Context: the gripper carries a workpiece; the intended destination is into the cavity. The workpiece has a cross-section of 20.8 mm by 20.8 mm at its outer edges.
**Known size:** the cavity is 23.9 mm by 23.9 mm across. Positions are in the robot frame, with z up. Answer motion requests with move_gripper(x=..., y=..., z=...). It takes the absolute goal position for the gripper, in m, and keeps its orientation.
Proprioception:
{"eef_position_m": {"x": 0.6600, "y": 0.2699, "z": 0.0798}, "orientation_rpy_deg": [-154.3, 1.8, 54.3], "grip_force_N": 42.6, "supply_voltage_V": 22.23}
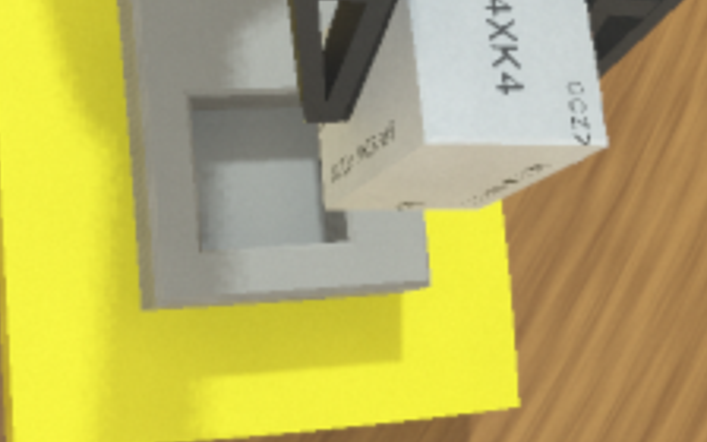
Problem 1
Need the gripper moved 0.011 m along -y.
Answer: move_gripper(x=0.6600, y=0.2589, z=0.0798)
